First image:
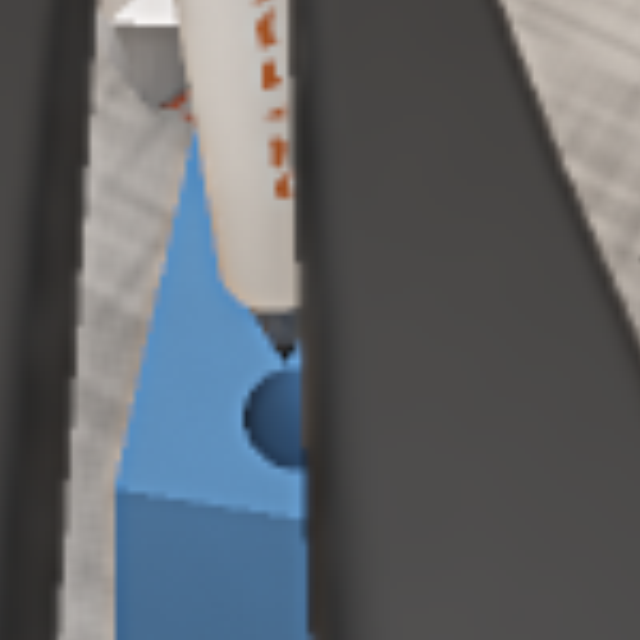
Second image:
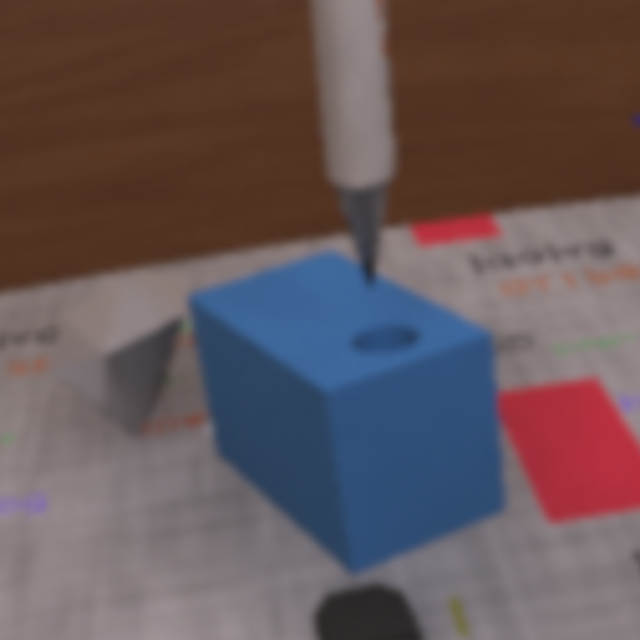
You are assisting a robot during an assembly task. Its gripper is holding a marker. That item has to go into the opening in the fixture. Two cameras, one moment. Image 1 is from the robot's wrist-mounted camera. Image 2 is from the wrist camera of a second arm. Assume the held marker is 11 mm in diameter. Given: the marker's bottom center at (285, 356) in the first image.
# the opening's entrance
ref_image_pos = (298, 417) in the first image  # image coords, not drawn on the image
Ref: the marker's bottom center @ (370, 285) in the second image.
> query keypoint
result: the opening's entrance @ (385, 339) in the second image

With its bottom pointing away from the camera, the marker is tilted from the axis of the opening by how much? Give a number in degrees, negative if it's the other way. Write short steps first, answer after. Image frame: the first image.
If it were straight, the marker would be seen about 34° from end-on
It's seen about 23° from end-on
Its rear end leans 34 - 23 = 11° toward the camera, so its bottom points away from the camera
So: 11
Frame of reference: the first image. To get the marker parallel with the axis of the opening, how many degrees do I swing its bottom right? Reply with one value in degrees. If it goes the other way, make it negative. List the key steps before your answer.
Bottom at (285, 356)
50 mm back along its center line: (255, 114)
If it were straight, that would be at (305, 29)
The difference has a component of 43.0 px left
At about 10.98 px/mm, that's 43.0 / 10.98 = 3.9 mm
Its rear end leans asin(3.9 / 50) = 4° that way, so its bottom points right
So: -4
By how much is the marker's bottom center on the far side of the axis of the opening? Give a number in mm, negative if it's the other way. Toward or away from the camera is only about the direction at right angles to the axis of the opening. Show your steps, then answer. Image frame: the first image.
The first image: bottom at (285, 356), opening at (298, 417)
The second image: bottom at (370, 285), opening at (385, 339)
Let g be the gap along the axis, d the offset away from the first image's camera, and s the offset to the right in the first image
s ≈ -1.8 mm
In the first image it looks 5.8 mm out along the axis: 0.53 g + 0.85 d + 0.01 s = 5.8
In the second image it looks 9.7 mm out along the axis: 0.91 g + 0.34 d + 0.22 s = 9.7
Solving: g = 11.1 mm, d = -0.1 mm
So: -0.1
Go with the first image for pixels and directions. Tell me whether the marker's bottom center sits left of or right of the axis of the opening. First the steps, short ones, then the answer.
Bottom at (285, 356), opening at (298, 417)
Gap along the axis ≈ 11.1 mm
Pushed straight in, it lands at (282, 417)
Its miss has a component of 16.7 px left
Scale that way ≈ 9.18 px/mm
Offset = 16.7 / 9.18 = 1.8 mm
So: Left
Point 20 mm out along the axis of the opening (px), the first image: (306, 304)
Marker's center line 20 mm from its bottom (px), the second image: (362, 185)
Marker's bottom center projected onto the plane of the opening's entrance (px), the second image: (377, 343)
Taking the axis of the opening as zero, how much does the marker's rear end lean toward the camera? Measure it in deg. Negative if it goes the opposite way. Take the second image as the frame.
11
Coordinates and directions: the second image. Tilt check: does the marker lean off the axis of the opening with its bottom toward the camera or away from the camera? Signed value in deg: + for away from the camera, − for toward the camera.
11
